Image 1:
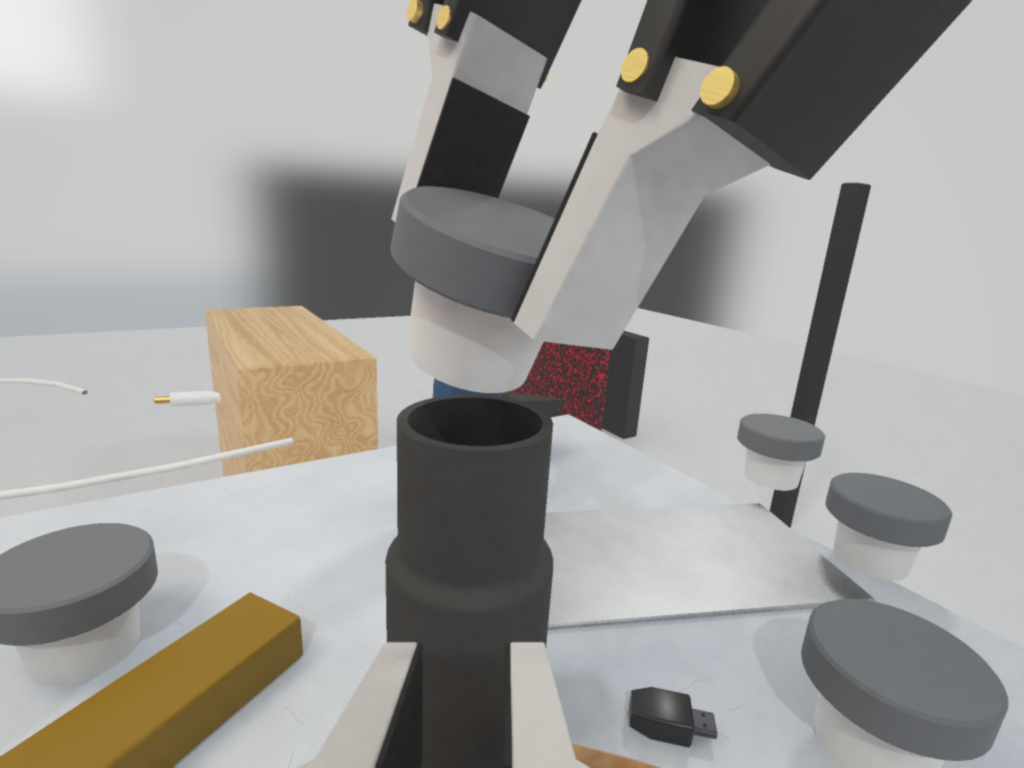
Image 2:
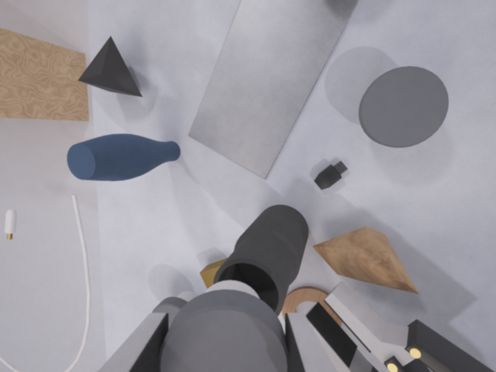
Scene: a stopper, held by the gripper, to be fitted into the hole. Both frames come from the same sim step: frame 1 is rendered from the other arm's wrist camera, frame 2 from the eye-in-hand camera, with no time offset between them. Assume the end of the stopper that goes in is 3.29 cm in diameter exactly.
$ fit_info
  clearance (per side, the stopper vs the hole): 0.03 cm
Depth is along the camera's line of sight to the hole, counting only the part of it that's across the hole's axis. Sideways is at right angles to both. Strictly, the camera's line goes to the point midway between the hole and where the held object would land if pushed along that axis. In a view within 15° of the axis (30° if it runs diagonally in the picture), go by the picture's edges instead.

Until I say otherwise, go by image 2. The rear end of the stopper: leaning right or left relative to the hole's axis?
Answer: right
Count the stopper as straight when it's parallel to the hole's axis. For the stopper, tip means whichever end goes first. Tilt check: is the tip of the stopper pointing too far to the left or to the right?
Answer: left
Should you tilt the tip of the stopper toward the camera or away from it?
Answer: toward
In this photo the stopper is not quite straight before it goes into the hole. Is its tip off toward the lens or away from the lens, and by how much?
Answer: Away from the lens, 11.4°
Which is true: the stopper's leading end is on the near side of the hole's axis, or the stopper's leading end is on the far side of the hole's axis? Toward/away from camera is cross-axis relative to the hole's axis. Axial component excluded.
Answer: far side
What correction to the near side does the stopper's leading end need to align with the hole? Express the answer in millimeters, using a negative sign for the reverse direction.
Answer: +2.1
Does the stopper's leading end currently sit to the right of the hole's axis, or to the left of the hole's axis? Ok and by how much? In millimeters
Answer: 2.9 mm left
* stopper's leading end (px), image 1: (468, 358)
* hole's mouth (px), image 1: (475, 419)
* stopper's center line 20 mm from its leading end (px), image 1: (489, 283)
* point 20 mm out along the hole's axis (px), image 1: (478, 340)
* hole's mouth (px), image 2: (247, 293)
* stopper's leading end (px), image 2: (230, 310)
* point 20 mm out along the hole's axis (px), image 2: (233, 317)
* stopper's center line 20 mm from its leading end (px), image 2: (227, 339)
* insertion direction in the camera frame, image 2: [0.30, -0.19, 0.93]
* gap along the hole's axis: 14.7 mm
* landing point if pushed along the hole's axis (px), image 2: (240, 292)
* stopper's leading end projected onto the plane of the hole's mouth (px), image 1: (466, 415)
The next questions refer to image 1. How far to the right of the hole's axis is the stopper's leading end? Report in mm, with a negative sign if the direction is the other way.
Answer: -2.4
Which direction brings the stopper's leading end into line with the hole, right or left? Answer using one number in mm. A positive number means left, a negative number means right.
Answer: -2.4
